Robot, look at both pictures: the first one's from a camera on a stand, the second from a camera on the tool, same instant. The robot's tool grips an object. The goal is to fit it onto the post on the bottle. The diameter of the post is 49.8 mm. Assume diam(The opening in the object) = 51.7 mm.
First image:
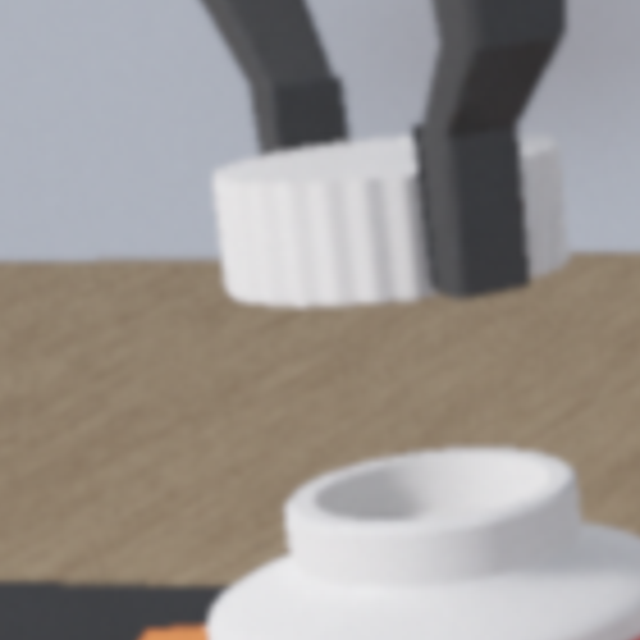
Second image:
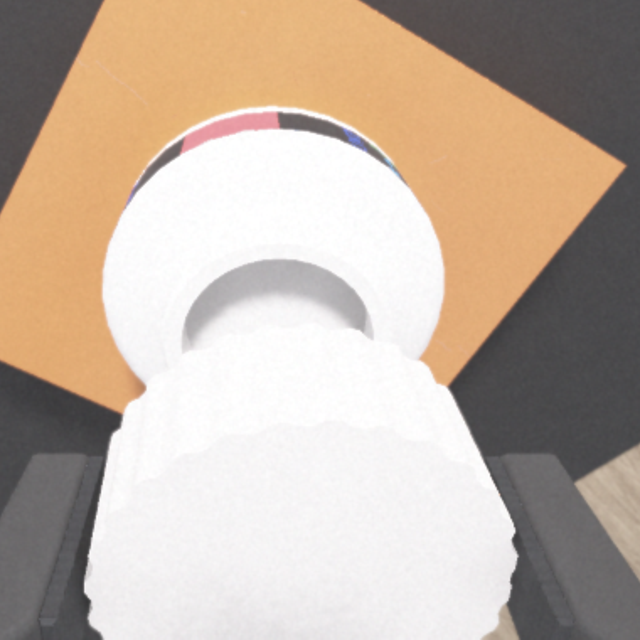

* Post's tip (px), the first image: (431, 487)
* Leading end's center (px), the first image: (399, 273)
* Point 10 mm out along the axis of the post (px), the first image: (424, 430)
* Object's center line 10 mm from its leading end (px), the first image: (393, 214)
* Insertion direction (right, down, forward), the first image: [0.09, 0.95, 0.30]
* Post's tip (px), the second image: (277, 344)
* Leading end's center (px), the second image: (289, 475)
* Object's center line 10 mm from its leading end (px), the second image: (296, 529)
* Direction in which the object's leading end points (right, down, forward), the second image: [-0.05, -0.38, 0.92]
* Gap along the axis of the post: 37.5 mm
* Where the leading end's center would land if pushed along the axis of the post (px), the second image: (278, 340)
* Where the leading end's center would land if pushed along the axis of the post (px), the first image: (424, 488)
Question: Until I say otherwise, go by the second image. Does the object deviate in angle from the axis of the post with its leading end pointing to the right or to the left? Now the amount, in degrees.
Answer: 2.1° left
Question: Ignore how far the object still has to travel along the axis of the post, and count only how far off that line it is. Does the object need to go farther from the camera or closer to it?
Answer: Farther from the camera, by 1.2 mm.
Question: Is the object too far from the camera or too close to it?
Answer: Too close to the camera, by 1.2 mm.
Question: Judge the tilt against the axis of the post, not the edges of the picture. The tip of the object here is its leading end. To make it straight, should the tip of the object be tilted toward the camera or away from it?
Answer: The tip should be tilted 1.8° away from the camera.
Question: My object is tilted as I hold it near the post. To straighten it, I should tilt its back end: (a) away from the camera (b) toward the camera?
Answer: b
